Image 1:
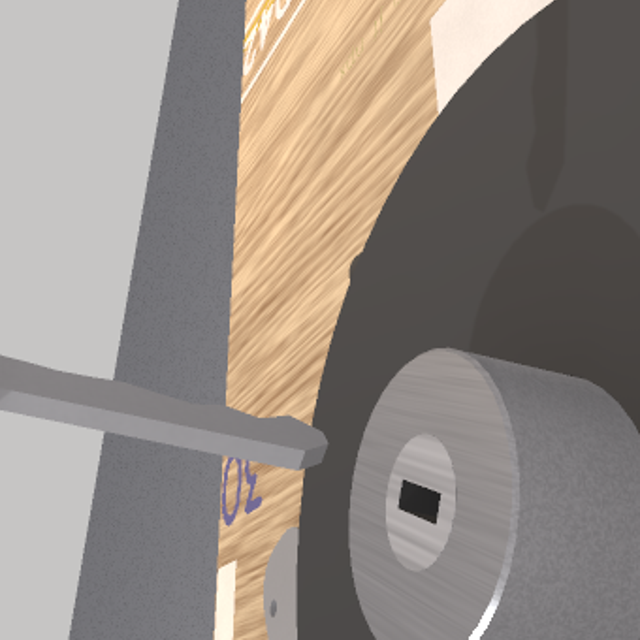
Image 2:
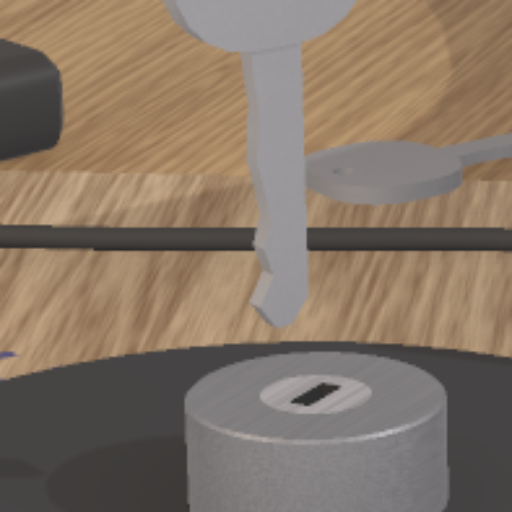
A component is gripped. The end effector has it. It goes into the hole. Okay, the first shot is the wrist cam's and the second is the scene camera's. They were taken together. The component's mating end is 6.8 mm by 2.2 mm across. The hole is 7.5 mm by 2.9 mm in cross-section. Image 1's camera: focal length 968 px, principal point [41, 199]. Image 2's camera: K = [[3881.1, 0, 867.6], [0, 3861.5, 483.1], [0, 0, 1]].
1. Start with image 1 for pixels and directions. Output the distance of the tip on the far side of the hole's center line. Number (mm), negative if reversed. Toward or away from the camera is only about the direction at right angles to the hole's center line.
2.7

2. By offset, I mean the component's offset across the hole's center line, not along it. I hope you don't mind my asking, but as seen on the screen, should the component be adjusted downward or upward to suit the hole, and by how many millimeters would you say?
Downward, 3.1 mm

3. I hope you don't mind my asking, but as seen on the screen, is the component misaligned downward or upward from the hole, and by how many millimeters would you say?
Upward, 3.1 mm

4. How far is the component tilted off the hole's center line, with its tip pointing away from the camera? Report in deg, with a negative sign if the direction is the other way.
-1

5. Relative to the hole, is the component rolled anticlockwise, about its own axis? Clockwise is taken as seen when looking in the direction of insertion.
No

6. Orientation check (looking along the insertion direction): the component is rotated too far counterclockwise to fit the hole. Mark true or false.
False
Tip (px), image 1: [322, 447]
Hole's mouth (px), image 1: [418, 501]
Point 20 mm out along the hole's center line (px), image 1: [220, 458]
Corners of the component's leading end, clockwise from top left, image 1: [322, 432], [328, 443], [321, 462], [315, 451]
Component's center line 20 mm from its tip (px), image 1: [126, 407]
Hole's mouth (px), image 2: [315, 394]
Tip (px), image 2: [278, 323]
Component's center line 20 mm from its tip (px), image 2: [273, 158]
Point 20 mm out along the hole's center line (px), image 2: [311, 231]
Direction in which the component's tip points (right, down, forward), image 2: [-0.03, 0.92, 0.39]
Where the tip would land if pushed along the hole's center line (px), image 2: [281, 398]
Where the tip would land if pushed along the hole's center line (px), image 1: [409, 466]
